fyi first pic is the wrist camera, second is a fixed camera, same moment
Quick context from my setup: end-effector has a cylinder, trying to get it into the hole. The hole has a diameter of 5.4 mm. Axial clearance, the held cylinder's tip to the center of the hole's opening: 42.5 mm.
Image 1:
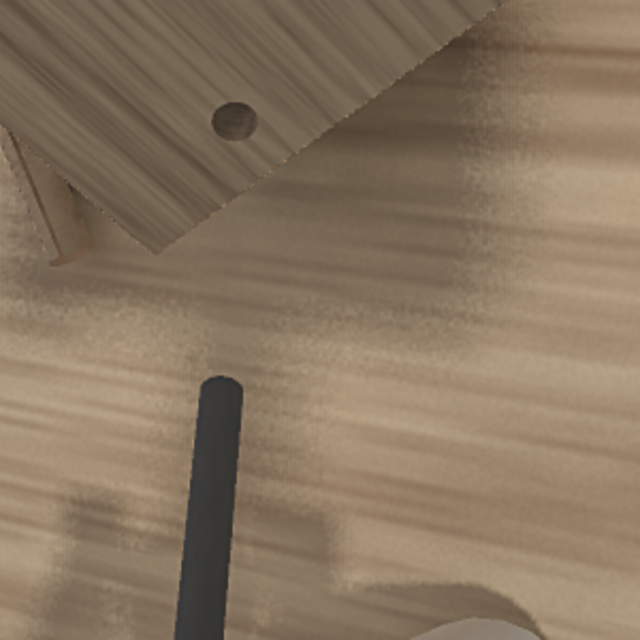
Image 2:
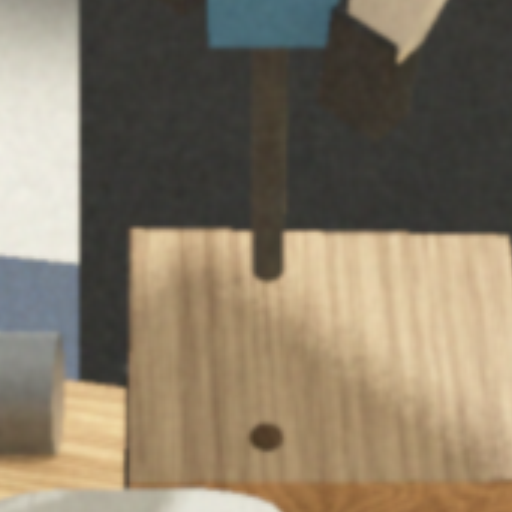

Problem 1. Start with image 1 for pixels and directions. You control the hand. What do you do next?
Tilt the cylinder's rear end 2.4° to the right, pivoting on its tip. Shift the cylinder 3 mm nearer to the camera. Then guide it straight in.
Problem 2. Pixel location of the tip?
(221, 391)
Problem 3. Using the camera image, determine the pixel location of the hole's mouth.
(234, 121)
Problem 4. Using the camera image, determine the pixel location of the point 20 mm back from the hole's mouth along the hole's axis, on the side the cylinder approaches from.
(231, 230)
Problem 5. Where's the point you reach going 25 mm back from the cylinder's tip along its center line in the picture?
(203, 586)
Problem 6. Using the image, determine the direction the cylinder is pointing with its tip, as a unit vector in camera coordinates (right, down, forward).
[0.11, -0.76, 0.64]
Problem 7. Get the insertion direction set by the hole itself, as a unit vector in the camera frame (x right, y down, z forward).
[0.07, -0.75, 0.66]
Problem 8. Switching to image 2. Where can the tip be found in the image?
(267, 269)
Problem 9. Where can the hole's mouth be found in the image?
(266, 437)
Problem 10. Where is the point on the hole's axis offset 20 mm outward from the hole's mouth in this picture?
(273, 359)
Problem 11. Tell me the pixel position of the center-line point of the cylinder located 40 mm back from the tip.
(270, 55)
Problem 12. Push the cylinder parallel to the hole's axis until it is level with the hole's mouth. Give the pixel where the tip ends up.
(252, 445)
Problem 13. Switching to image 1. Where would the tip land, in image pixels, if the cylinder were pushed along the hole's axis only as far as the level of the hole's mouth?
(229, 140)
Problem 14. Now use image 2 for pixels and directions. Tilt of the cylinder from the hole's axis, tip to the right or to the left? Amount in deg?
right, 2.8°
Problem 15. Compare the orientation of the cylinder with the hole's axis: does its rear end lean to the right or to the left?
left
